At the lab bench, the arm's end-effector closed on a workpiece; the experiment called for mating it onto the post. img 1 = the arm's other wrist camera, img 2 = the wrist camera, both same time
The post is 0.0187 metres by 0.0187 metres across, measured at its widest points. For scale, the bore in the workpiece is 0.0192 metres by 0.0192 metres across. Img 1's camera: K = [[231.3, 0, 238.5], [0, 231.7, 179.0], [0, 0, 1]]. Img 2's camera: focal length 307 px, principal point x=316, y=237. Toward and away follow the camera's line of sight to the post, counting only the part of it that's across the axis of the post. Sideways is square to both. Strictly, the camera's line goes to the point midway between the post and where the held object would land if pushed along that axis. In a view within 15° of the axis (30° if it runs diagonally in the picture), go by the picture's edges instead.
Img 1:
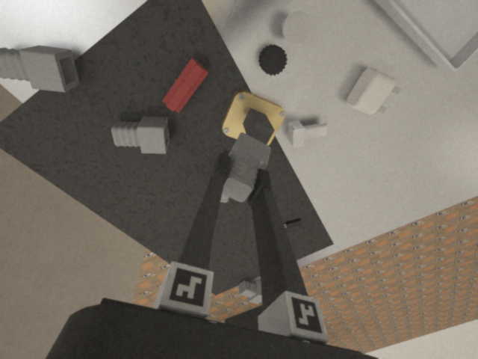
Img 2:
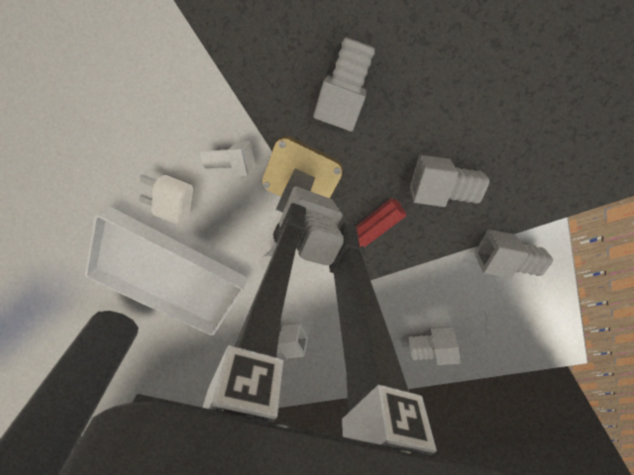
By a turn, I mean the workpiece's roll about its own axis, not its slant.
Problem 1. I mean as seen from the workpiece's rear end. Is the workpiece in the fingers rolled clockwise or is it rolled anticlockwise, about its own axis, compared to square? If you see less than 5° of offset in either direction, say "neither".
neither
